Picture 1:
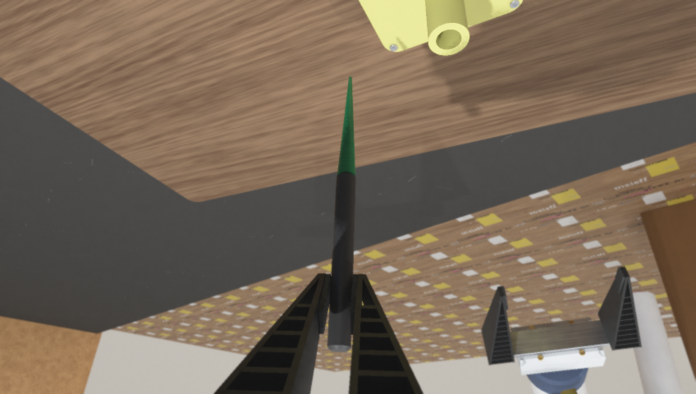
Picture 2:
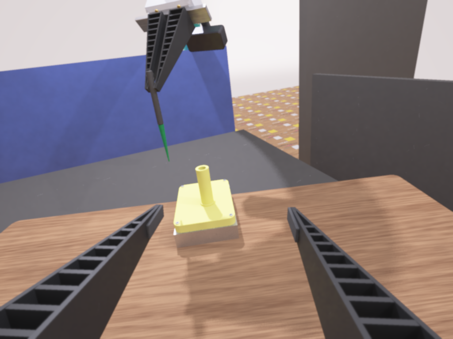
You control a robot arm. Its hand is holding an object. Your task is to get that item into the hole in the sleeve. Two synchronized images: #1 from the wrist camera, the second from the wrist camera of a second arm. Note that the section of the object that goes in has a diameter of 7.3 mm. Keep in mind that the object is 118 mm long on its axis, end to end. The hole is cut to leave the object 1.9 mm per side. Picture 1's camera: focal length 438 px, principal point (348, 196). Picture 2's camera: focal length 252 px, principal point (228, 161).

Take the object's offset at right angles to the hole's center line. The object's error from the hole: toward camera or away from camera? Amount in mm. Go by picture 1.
Away from camera, 6.0 mm.
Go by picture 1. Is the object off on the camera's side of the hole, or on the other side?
the other side
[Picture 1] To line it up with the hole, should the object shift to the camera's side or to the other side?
the camera's side
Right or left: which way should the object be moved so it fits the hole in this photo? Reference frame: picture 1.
right
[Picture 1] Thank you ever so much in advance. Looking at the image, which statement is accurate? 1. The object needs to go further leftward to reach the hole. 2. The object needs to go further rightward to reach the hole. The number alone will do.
2
